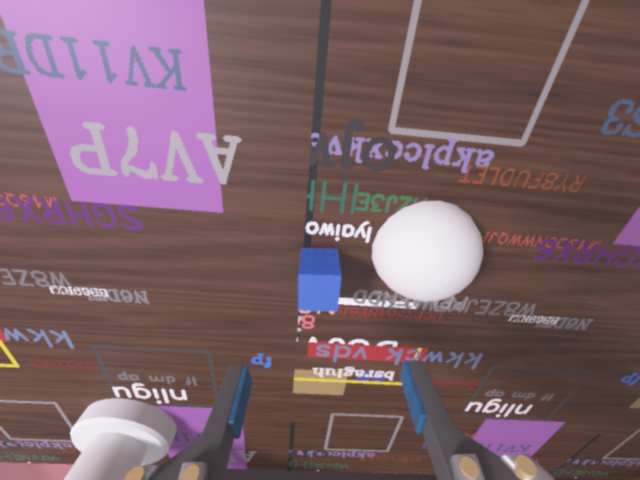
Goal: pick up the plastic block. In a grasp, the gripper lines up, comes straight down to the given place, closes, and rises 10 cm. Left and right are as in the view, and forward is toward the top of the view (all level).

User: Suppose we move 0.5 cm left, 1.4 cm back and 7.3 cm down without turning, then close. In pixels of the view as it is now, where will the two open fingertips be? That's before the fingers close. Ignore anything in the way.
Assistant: (270, 286) and (359, 283)

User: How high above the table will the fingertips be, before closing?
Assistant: 1.0 cm

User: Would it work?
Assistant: Yes

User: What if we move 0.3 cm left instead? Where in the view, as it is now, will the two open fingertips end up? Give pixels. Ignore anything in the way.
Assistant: (244, 374) and (394, 369)

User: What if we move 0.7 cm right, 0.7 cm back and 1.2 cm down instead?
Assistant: (273, 358) and (406, 354)
